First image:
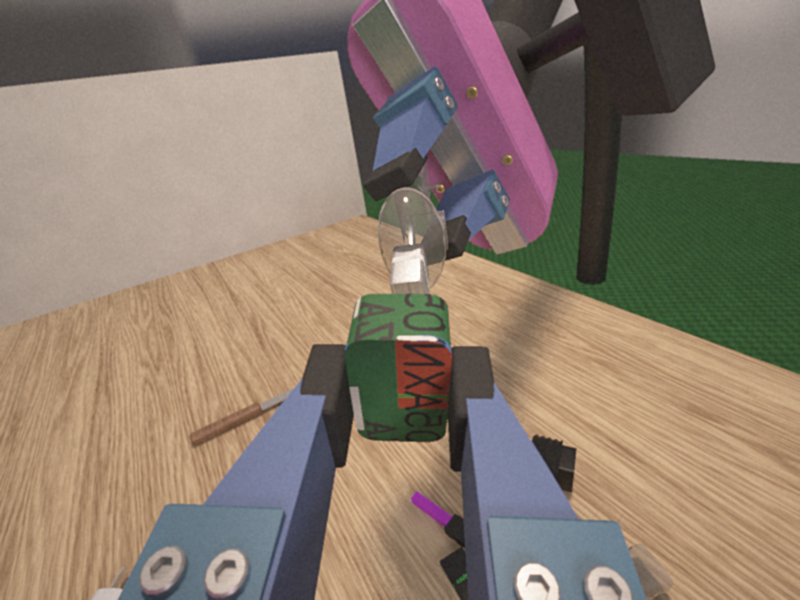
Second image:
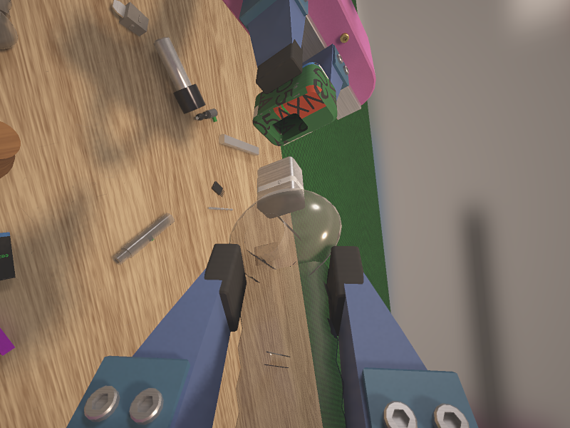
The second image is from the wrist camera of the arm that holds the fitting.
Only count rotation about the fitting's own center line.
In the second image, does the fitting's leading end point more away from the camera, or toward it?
away

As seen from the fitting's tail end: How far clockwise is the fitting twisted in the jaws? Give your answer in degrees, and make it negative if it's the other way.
-24.3

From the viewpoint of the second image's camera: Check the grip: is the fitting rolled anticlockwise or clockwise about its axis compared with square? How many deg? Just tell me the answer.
anticlockwise, 24.3°

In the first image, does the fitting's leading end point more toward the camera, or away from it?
toward

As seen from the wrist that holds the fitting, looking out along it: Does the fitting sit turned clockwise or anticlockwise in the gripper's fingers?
anticlockwise
